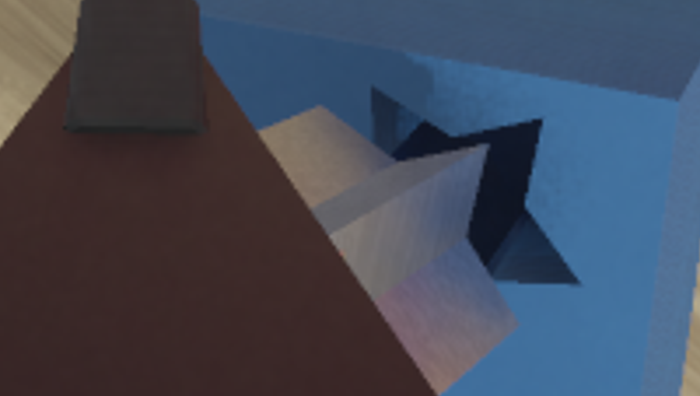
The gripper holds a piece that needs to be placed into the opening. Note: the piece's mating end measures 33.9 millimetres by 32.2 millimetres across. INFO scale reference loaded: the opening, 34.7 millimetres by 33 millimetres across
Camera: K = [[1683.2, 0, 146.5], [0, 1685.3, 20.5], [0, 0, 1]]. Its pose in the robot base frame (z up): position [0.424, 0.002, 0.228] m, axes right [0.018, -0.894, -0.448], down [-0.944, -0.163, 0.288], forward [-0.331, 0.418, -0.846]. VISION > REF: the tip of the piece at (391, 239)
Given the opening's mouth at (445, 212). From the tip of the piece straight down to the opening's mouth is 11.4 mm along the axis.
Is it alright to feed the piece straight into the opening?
Not yet. Swing the piece's tail end 5 deg right and 8 deg down in the image, pivoting on its tip. Move the piece 3 mm right and 1 mm down in the image. Then guide it straight in.
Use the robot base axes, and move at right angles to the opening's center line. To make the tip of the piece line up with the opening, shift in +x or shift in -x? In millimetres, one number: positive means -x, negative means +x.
0
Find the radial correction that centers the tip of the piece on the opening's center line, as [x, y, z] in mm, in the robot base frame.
[-0.5, -3.2, 0.0]
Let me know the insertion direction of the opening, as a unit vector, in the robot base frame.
[0.00, 0.00, -1.00]
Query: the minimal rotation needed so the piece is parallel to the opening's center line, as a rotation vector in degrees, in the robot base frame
[5, -8, 0]
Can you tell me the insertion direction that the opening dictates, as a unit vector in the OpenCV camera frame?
[0.45, -0.29, 0.85]
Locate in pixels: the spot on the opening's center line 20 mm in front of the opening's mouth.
(393, 280)
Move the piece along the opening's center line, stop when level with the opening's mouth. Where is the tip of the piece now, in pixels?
(421, 203)
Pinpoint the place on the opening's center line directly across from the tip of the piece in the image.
(416, 249)
